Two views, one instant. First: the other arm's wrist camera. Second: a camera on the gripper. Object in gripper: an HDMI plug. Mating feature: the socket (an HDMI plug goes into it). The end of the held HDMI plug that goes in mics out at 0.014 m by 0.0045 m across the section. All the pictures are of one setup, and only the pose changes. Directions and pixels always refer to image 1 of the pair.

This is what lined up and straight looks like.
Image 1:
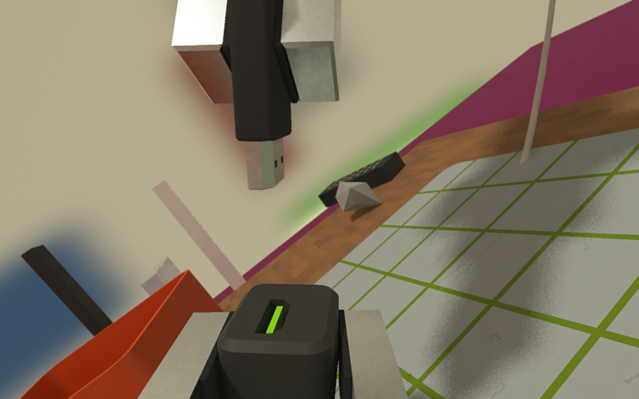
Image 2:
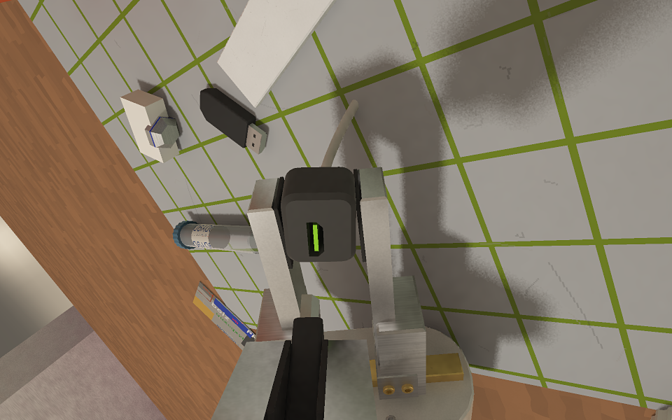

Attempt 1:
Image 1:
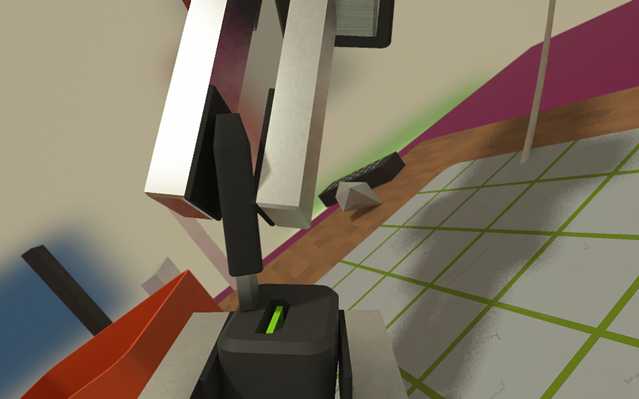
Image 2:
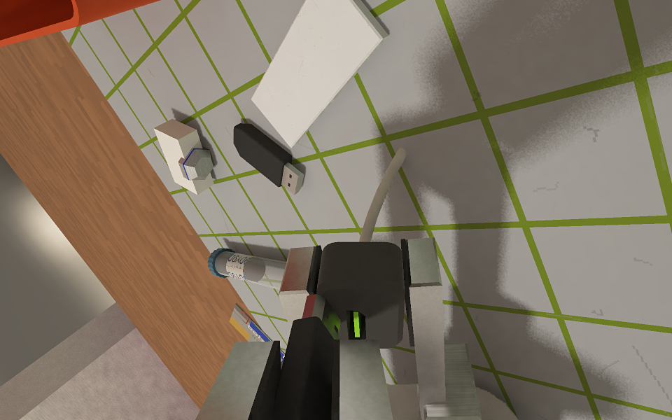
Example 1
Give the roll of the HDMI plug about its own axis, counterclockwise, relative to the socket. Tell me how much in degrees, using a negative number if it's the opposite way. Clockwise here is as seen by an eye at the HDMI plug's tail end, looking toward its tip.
20

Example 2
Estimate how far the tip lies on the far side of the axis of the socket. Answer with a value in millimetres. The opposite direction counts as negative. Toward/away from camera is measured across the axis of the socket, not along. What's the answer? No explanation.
9

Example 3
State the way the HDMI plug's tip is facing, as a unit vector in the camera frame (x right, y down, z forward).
[0.06, 0.97, 0.23]

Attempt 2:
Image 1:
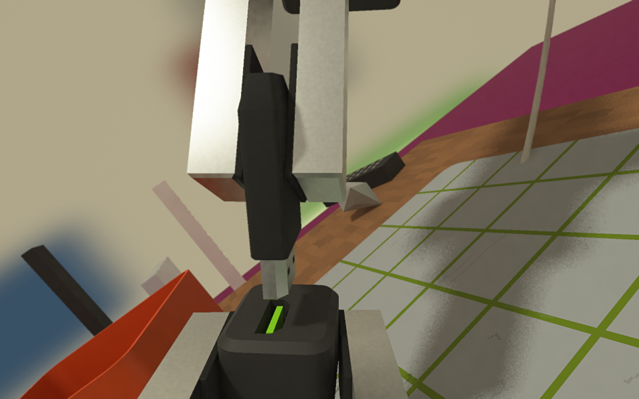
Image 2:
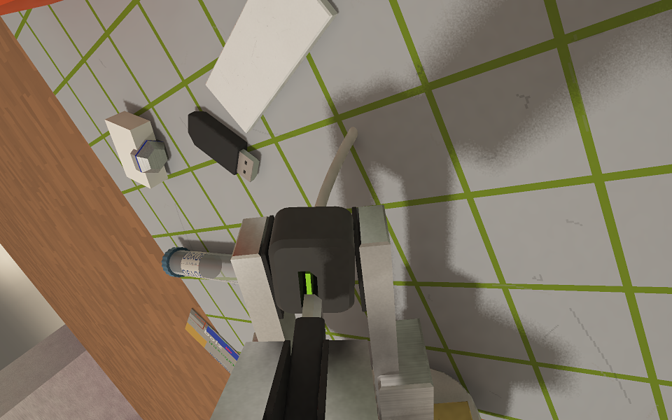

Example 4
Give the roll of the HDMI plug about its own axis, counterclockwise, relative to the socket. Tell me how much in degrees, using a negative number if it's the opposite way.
0

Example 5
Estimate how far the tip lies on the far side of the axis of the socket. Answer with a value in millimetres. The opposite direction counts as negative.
-1

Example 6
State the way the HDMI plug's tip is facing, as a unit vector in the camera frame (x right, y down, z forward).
[0.04, 0.97, 0.25]

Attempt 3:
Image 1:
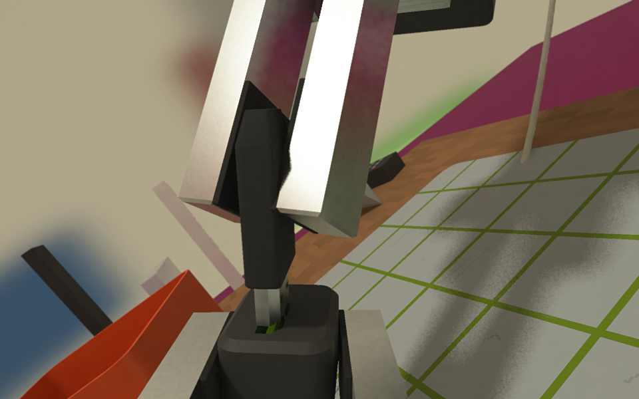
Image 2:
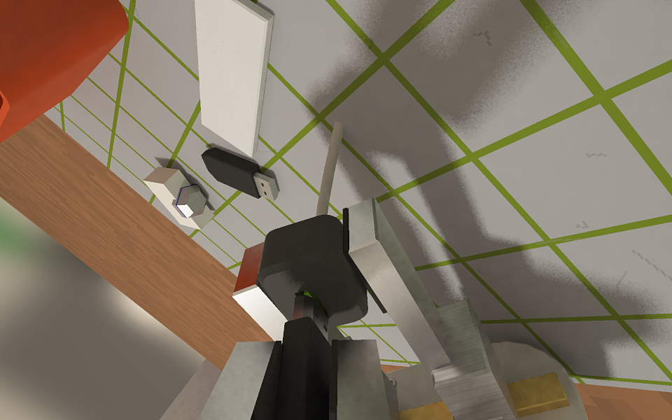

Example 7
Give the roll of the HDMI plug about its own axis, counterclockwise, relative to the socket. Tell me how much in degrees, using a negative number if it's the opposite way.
0

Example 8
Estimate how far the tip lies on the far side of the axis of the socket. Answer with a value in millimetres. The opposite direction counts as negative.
0

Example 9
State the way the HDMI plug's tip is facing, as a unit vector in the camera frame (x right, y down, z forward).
[0.02, 0.97, 0.23]
